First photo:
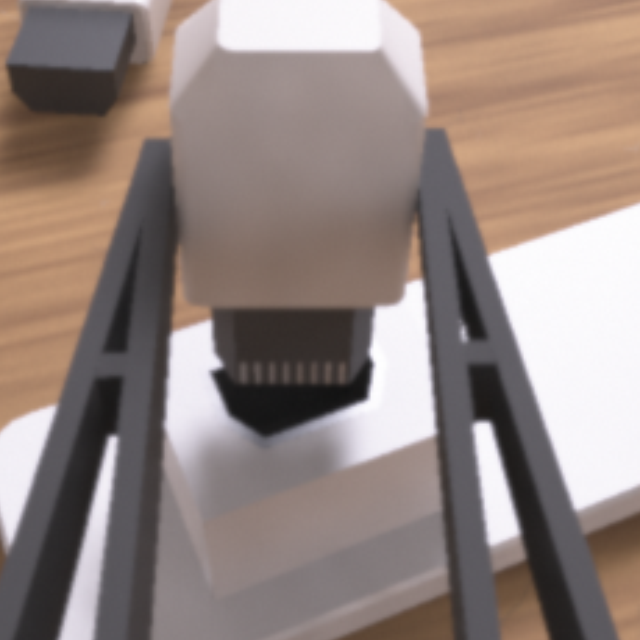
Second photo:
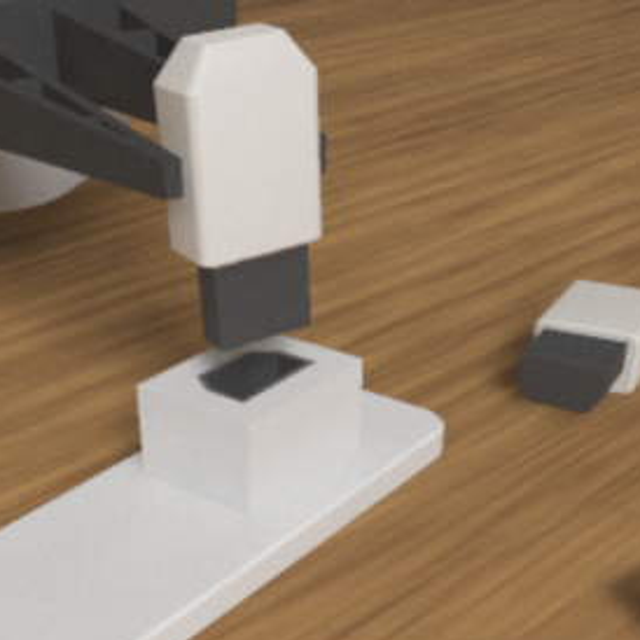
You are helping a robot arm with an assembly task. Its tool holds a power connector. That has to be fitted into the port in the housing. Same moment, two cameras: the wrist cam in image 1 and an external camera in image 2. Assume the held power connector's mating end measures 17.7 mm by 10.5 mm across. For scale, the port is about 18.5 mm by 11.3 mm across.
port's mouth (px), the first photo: [299, 381]
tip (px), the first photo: [292, 345]
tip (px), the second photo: [251, 329]
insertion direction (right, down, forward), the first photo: [0.01, 0.72, 0.69]
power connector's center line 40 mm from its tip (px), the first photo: [298, 82]

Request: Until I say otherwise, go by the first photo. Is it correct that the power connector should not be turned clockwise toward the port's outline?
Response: Yes

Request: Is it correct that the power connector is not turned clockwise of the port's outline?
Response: No

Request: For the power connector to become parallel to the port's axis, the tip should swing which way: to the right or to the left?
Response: right

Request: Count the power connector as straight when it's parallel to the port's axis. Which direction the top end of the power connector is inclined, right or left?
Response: It is inclined to the right.
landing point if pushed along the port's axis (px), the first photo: [294, 386]
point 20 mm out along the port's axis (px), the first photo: [294, 271]
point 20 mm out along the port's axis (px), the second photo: [248, 262]
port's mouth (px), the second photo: [251, 372]
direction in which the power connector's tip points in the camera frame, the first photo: [-0.04, 0.72, 0.70]

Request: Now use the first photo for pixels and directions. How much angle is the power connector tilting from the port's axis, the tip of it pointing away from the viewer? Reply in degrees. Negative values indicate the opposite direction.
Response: 0
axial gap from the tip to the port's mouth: 0.0078 m
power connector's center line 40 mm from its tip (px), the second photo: [235, 87]
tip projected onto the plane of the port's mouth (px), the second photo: [252, 370]

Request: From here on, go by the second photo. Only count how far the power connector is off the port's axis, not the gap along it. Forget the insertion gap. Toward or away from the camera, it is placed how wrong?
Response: Too far away from the camera

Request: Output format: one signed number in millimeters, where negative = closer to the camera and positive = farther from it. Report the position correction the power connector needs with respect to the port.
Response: -0.8
